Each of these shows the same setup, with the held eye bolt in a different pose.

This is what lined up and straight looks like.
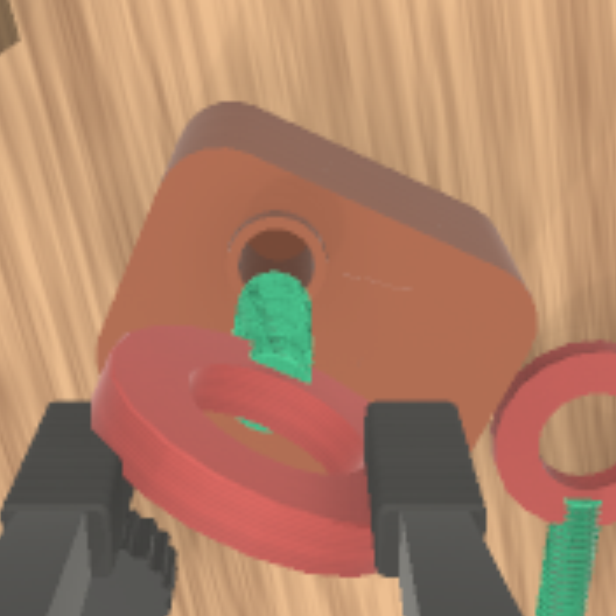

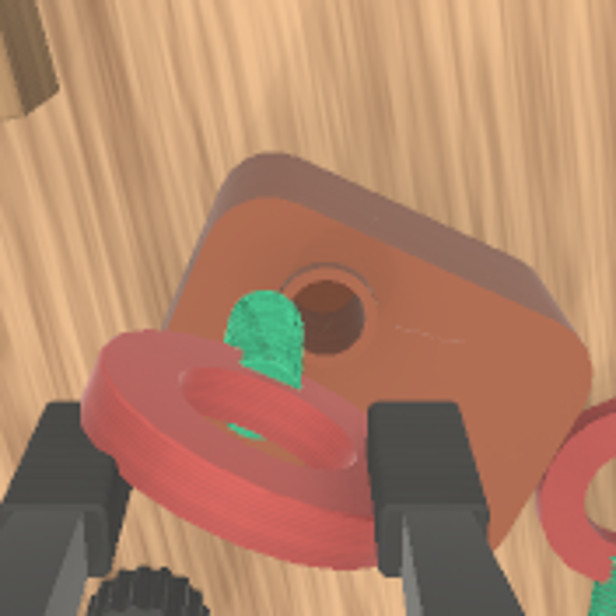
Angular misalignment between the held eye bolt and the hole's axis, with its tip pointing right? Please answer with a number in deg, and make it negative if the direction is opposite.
-0.3
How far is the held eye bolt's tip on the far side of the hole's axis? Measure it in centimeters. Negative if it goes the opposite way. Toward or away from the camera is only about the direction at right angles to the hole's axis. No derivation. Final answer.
-0.21
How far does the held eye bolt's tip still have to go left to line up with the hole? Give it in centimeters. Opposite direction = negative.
-0.84
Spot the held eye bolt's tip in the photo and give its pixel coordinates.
(264, 324)
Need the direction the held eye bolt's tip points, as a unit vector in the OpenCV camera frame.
[-0.01, -0.40, 0.92]

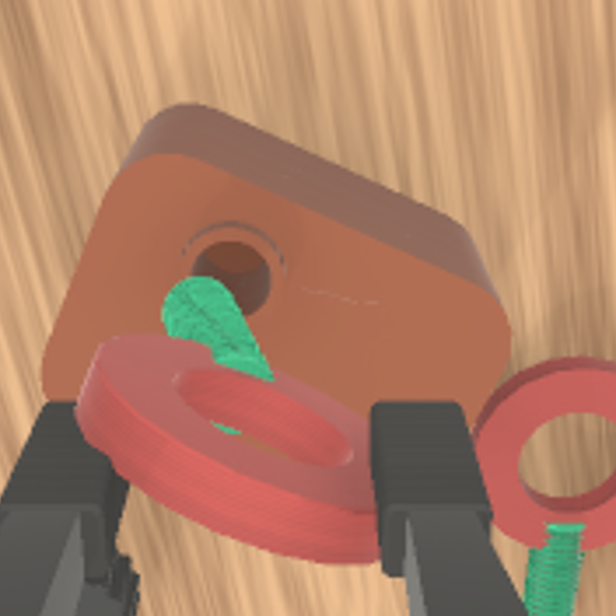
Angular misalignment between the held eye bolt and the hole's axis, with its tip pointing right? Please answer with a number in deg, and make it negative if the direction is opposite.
-11.6
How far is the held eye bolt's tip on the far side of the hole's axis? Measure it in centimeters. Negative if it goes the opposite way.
0.31
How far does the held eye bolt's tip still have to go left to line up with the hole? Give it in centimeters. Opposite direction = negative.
-0.35
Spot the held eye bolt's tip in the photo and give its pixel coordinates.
(198, 310)
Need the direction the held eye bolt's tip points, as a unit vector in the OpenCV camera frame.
[-0.21, -0.44, 0.87]

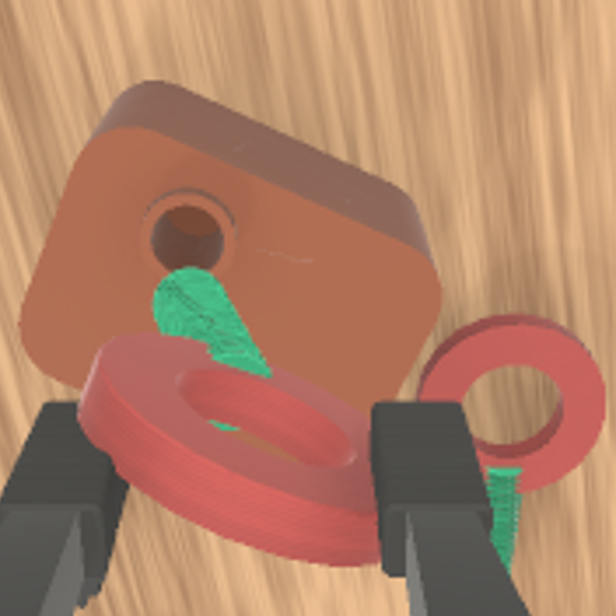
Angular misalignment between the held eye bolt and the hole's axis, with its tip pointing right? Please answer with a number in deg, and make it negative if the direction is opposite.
-13.7
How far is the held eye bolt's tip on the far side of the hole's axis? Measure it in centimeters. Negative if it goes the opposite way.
-0.09
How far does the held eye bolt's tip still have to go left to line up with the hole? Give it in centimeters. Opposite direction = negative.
0.22
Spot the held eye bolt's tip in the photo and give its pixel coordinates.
(188, 302)
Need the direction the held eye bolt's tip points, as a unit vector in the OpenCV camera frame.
[-0.24, -0.46, 0.85]

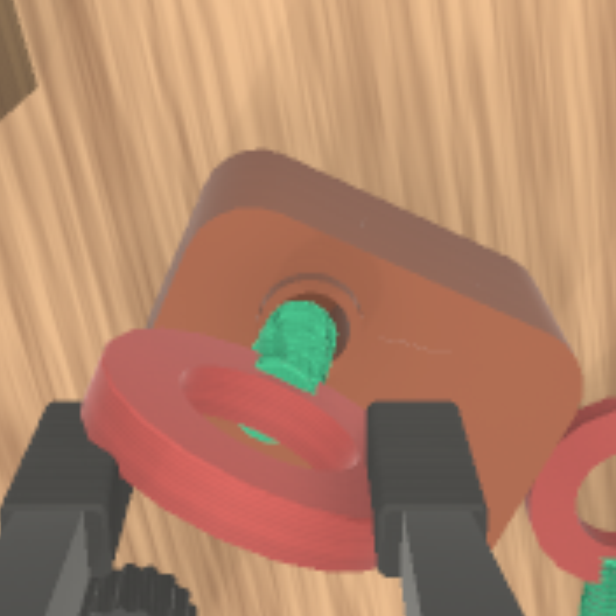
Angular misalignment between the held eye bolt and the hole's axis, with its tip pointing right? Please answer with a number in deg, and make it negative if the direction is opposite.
6.0
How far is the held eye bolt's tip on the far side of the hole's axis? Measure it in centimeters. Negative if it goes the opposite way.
-0.13
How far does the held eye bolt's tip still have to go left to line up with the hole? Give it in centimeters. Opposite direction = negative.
-0.13
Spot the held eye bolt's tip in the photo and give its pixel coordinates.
(300, 334)
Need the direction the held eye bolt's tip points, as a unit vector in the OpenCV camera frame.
[0.11, -0.37, 0.92]

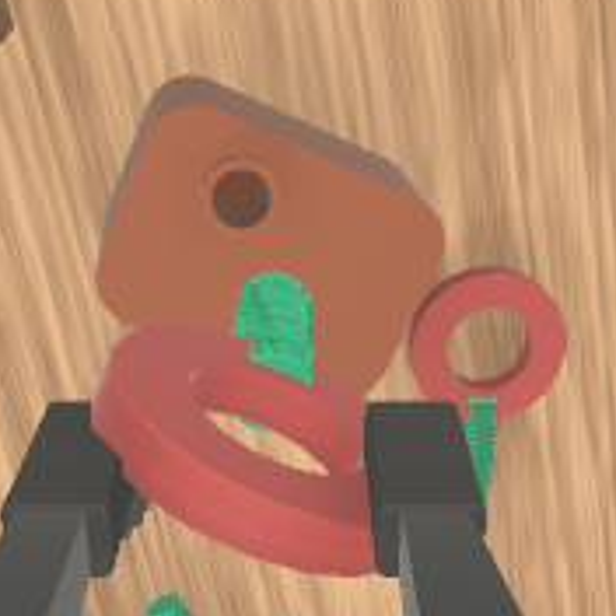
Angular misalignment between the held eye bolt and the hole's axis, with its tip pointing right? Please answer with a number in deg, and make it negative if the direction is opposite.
6.0
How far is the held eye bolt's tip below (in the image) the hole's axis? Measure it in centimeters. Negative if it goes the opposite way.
-0.27
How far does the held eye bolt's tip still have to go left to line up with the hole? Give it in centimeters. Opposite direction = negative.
0.02
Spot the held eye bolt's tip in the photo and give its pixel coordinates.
(274, 305)
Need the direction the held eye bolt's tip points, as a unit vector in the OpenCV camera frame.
[0.00, -0.46, 0.89]

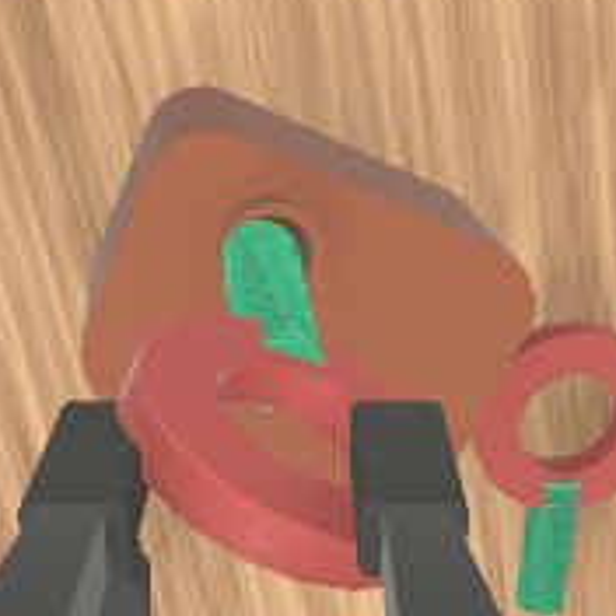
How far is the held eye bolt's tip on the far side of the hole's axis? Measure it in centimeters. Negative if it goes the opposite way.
-0.43
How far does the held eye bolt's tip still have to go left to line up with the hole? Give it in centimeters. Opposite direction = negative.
-0.16
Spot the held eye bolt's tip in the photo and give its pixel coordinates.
(260, 254)
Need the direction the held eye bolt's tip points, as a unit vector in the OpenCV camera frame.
[-0.11, -0.61, 0.79]

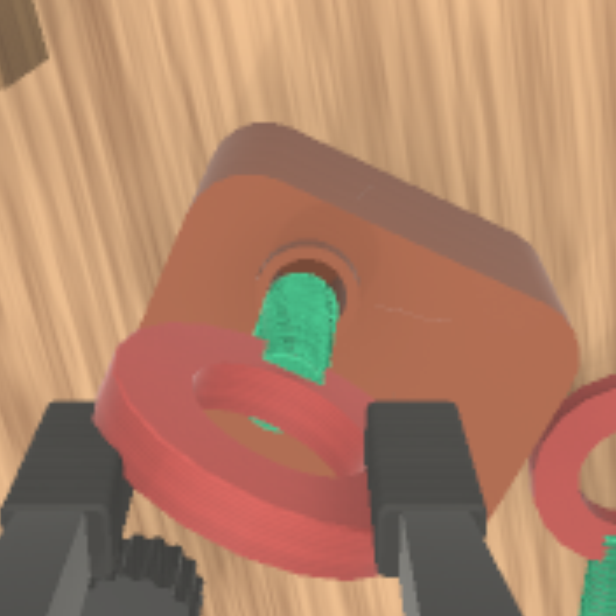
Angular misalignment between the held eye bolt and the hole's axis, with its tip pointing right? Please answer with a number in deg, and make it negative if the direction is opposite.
2.3
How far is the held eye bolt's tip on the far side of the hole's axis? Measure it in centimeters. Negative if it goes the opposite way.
-0.17
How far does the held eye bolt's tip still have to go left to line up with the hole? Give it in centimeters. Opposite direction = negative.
-0.07
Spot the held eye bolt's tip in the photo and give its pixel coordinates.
(301, 306)
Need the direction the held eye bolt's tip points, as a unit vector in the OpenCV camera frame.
[0.08, -0.46, 0.89]
